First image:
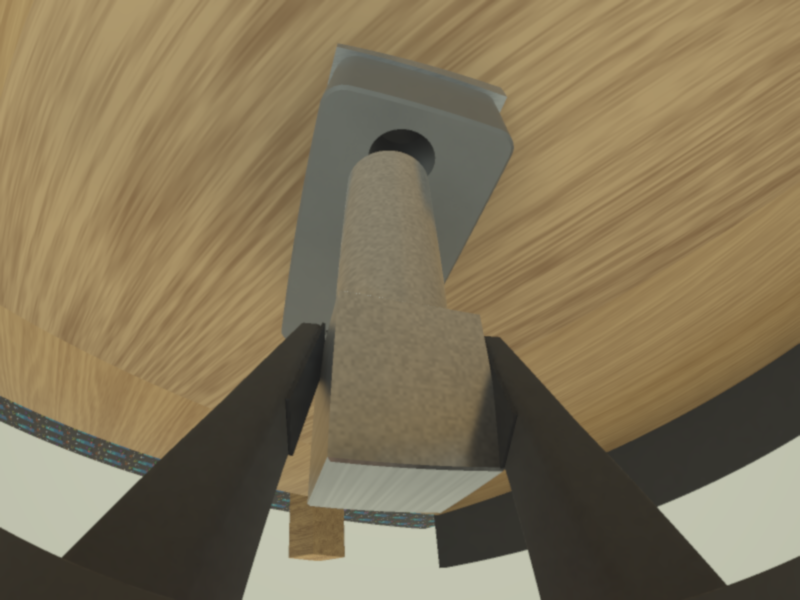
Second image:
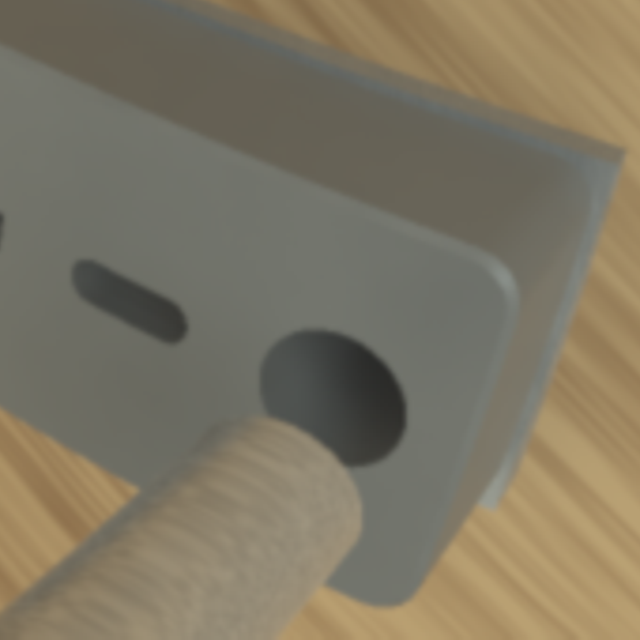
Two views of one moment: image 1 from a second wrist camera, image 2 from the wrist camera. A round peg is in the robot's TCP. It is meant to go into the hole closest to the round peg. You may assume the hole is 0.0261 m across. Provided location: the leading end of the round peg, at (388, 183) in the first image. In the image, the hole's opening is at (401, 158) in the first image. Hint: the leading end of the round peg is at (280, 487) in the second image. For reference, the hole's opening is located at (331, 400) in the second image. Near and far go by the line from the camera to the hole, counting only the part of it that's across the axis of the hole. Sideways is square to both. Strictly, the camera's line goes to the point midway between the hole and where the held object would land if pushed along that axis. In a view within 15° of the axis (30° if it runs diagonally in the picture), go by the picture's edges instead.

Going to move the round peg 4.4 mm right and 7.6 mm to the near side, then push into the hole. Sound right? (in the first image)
Not yet. That move goes the wrong way. Tilt the round peg's tail end 2° left, pivoting on its tip. Move the round peg 4.4 mm right and 7.6 mm to the far side. Then slide it straight in.
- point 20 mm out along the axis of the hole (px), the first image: (401, 186)
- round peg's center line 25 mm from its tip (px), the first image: (389, 232)
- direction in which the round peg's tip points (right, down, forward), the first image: [-0.03, -0.75, 0.67]
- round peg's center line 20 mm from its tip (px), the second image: (201, 570)
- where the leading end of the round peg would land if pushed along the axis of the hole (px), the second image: (375, 386)
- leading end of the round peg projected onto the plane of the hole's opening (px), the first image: (390, 141)
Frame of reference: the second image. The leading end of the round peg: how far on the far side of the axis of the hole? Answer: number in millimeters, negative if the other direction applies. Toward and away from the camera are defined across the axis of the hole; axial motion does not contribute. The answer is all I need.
-8.0
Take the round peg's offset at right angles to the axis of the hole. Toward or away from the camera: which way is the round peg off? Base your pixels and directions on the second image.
Toward the camera
